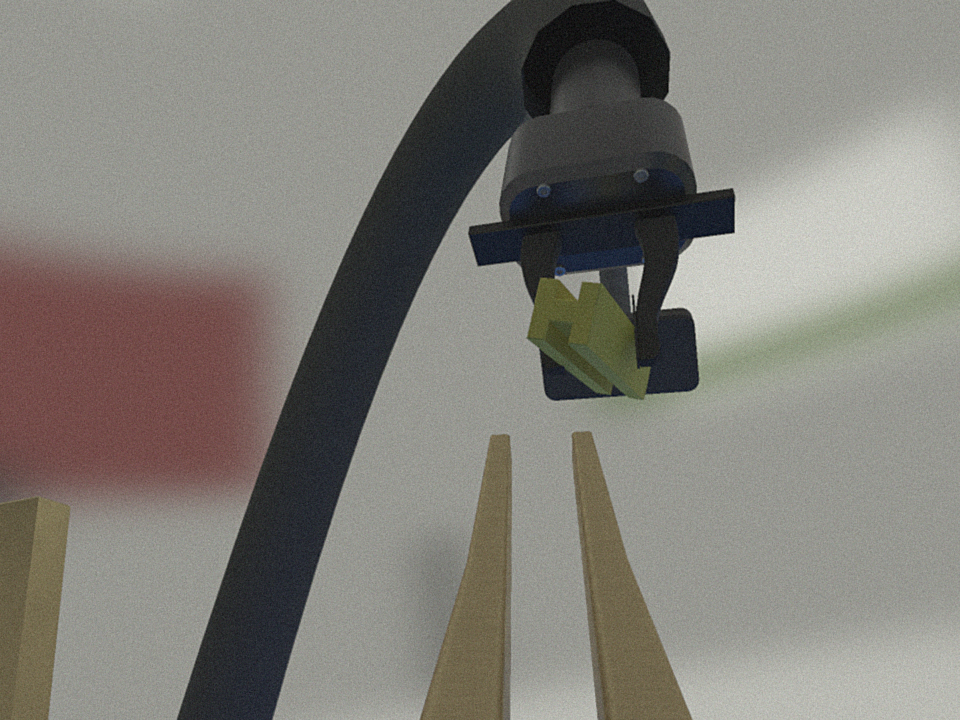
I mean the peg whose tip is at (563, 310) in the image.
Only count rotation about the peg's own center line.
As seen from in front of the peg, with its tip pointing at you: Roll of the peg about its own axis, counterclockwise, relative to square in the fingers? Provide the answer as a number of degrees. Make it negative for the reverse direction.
-16
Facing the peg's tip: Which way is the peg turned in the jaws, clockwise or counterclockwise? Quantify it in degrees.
Clockwise, 16°
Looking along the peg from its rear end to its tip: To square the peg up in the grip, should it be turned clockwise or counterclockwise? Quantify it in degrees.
Clockwise, 16°
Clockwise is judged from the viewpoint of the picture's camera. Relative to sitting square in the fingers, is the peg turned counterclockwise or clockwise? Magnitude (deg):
Clockwise, 16°
